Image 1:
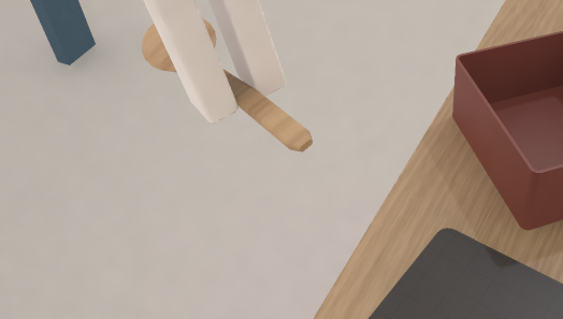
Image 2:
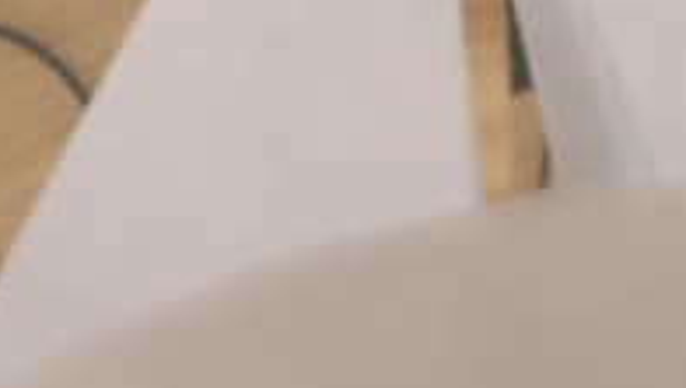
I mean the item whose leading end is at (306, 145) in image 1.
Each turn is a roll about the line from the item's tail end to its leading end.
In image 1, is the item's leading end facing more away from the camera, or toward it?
Toward
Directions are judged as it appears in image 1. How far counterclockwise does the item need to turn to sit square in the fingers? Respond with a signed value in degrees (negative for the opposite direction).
-10.2
